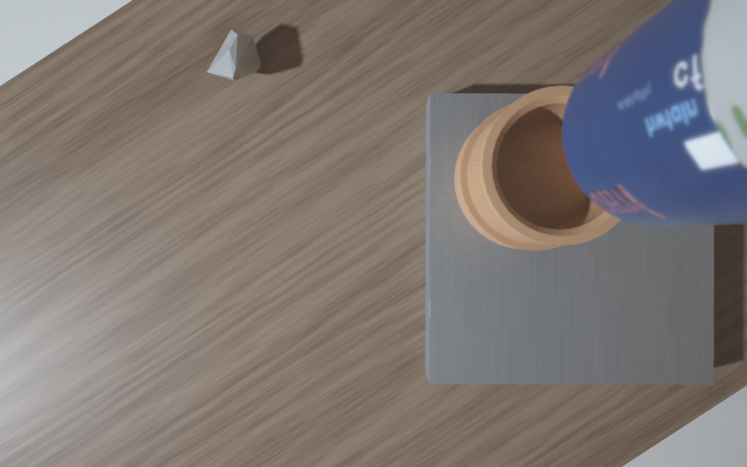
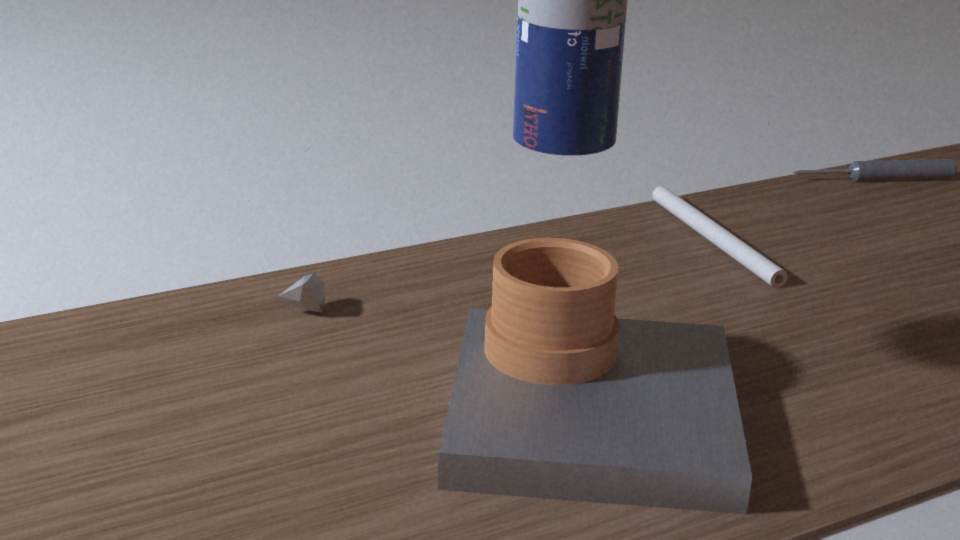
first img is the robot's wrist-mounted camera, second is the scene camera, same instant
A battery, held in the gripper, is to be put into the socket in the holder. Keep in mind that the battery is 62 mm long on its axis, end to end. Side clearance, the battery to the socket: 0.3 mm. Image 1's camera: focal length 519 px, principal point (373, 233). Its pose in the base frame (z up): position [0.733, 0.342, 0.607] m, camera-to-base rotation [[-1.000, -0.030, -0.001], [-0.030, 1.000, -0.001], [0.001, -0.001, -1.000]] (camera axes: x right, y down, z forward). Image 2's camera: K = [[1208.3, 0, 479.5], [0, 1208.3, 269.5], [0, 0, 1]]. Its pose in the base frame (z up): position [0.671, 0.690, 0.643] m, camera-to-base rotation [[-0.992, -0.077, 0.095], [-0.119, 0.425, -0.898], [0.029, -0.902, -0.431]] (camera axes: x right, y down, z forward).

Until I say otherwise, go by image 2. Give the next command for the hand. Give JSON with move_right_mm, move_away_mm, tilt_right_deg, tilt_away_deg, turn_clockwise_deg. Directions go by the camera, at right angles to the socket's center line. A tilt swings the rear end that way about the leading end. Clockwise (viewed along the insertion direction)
{"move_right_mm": -0.3, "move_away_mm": 0.0, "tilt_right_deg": 0, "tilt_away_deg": 0, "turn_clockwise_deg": 0}
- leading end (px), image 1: (654, 132)
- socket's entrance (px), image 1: (562, 165)
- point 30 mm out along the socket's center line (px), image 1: (615, 146)
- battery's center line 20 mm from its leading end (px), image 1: (732, 104)
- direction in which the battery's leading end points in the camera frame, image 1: [0.00, 0.00, 1.00]
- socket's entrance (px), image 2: (555, 263)
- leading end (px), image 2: (564, 138)
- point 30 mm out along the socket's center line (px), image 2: (560, 179)
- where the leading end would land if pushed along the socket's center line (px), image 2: (556, 263)
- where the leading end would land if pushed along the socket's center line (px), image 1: (563, 165)
